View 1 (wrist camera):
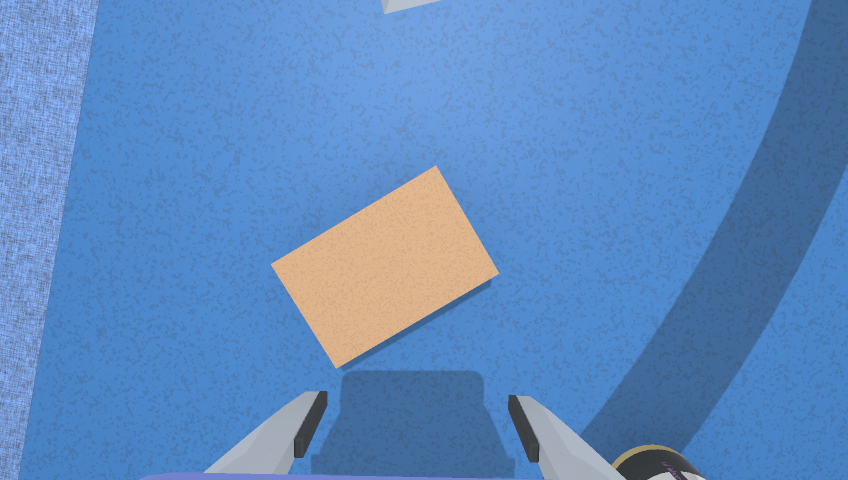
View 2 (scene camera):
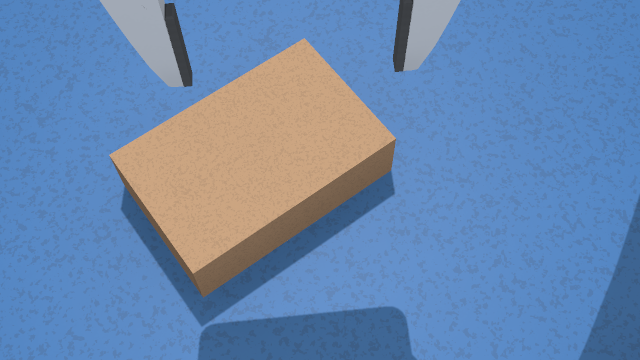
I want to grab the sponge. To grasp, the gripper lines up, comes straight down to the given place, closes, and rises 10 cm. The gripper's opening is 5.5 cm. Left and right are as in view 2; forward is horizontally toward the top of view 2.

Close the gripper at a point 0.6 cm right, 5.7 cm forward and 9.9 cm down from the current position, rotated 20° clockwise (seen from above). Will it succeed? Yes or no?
No
